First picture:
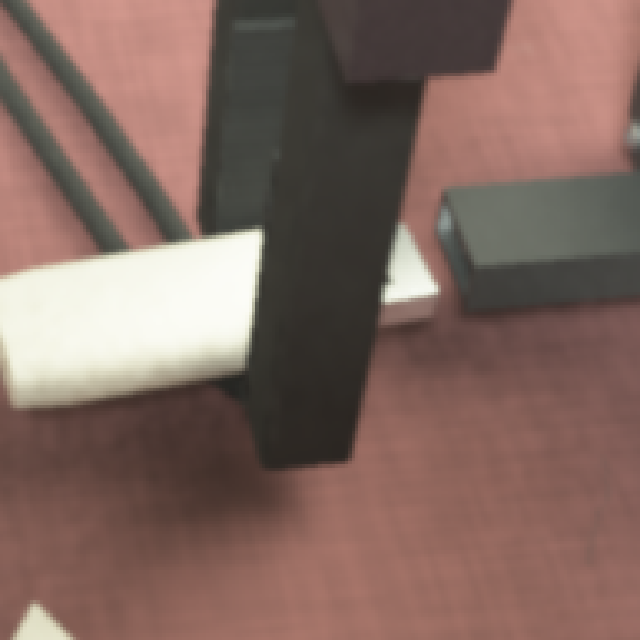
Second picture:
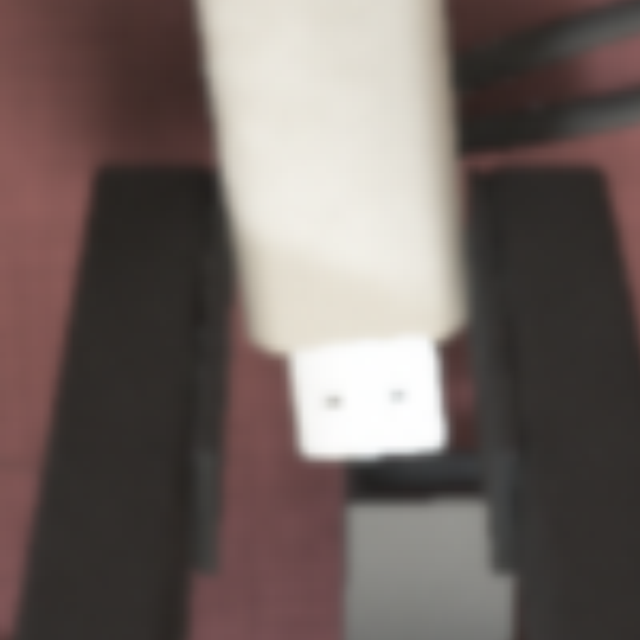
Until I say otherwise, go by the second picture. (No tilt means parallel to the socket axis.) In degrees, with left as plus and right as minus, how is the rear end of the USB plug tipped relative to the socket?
+6.1°
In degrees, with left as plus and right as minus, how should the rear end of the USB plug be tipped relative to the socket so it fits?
-6.1°
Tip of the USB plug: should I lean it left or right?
Left.
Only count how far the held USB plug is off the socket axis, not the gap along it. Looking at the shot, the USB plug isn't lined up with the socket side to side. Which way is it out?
Left
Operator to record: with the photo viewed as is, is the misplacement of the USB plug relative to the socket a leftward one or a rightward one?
Leftward
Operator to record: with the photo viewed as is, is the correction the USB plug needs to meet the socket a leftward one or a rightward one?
Rightward
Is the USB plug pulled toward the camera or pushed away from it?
pulled
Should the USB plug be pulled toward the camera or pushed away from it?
pushed
